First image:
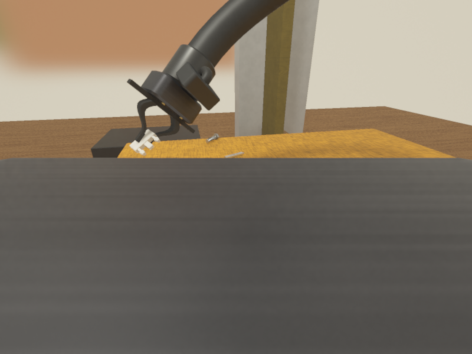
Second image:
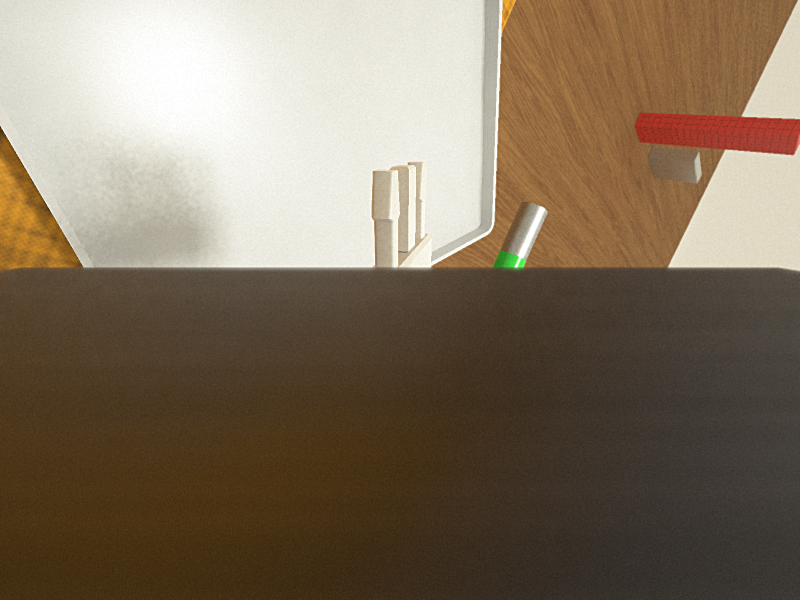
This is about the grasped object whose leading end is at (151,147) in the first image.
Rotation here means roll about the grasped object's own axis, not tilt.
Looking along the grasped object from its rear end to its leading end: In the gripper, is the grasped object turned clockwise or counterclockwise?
Counterclockwise
